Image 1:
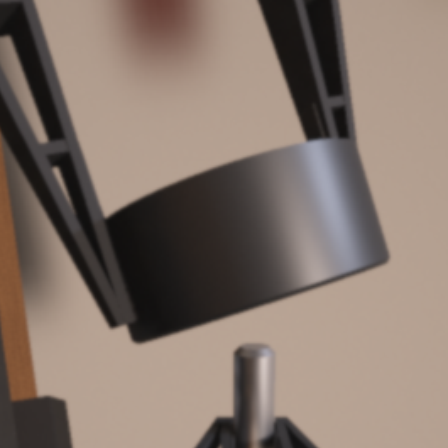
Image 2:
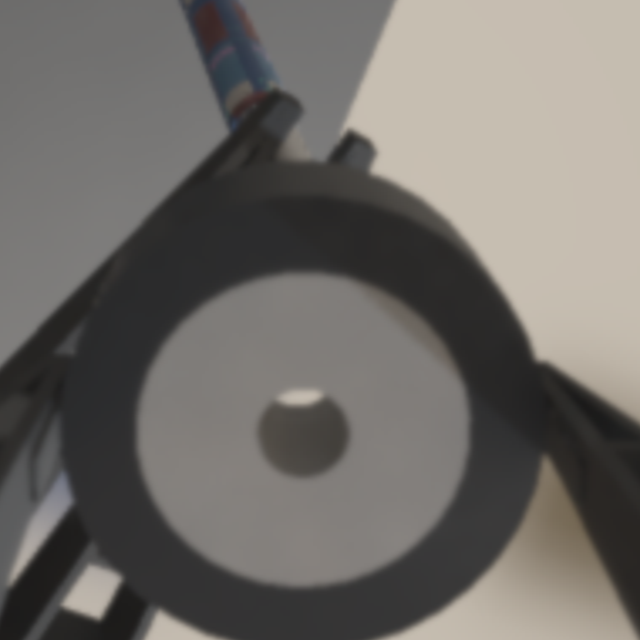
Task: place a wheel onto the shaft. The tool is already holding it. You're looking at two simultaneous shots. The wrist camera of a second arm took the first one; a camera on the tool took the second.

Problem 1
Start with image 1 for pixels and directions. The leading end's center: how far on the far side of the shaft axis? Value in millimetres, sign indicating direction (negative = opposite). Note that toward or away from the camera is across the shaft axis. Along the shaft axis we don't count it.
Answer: -10
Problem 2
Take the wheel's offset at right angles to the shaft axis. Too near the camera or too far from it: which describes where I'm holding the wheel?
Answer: Too near the camera.
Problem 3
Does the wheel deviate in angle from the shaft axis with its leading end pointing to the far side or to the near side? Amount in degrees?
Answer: 8° to the near side
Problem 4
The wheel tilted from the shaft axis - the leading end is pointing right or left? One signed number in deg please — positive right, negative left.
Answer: 19
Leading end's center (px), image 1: (260,304)
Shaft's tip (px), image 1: (254,346)
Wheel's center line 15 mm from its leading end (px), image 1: (235,226)
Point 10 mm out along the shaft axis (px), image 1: (255,297)
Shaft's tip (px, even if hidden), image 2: (320,257)
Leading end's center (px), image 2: (296,366)
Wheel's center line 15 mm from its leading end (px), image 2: (301,412)
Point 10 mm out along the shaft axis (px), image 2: (340,301)
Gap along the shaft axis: 10 mm
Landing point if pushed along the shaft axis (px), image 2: (279,317)
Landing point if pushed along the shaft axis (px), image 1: (259,357)
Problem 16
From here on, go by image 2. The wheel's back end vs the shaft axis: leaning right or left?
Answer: Left
